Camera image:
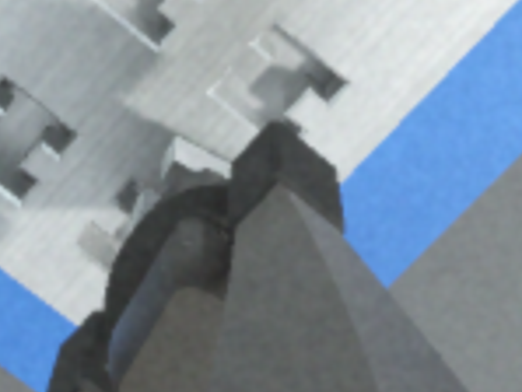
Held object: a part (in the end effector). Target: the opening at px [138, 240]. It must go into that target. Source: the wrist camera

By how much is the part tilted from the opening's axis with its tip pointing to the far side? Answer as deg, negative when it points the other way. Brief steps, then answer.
If it were straight, the part would be seen about 23° from end-on
It's seen about 20° from end-on
Its back end leans 23 - 20 = 3° to the near side, so its tip points to the far side
Answer: 3
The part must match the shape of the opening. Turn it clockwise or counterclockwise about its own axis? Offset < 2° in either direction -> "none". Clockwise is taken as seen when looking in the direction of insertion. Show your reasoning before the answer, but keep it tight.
Across its tip, its midline runs from [156, 173] to [231, 212]
Matched to the opening, that would run from [160, 166] to [226, 219]
So it's rolled about 11° counterclockwise
Answer: clockwise
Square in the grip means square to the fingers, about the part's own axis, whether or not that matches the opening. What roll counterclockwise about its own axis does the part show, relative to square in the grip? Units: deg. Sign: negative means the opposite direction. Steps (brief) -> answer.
Across its tip, its midline runs from [156, 173] to [231, 212]
Square in the fingers, that would run from [160, 166] to [226, 219]
So it's rolled about 11° counterclockwise
Answer: 11
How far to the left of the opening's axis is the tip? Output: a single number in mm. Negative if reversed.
-6.2
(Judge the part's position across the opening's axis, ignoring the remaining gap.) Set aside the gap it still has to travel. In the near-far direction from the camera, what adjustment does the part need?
Move it farther from the camera.
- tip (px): [194, 193]
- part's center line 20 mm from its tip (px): [191, 251]
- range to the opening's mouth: 17.7 cm
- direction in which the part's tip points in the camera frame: [-0.04, -0.26, 0.96]
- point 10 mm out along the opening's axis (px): [131, 273]
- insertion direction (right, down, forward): [0.00, -0.31, 0.95]
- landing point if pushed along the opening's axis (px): [195, 183]
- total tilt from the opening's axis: 4°
